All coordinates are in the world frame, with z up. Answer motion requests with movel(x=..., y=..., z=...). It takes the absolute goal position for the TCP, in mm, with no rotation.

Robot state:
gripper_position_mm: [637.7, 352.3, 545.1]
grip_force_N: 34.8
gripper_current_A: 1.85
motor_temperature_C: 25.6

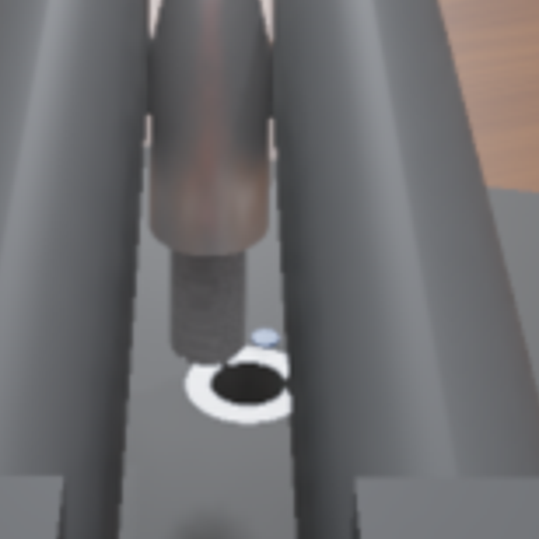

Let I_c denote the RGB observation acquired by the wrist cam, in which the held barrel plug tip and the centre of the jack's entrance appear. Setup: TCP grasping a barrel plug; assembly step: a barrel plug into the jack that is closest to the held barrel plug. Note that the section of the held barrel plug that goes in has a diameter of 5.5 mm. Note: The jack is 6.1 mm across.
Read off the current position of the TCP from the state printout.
[637.7, 352.3, 545.1]
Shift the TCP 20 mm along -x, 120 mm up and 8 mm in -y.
movel(x=617.7, y=344.3, z=665.1)
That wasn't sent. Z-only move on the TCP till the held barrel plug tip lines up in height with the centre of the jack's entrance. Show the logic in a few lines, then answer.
Now at [637.7, 352.3, 545.1]
Move by [0.0, 0.0, -6.3]
x: 637.7 + 0.0 = 637.7
y: 352.3 + 0.0 = 352.3
z: 545.1 - 6.3 = 538.8
Answer: movel(x=637.7, y=352.3, z=538.8)
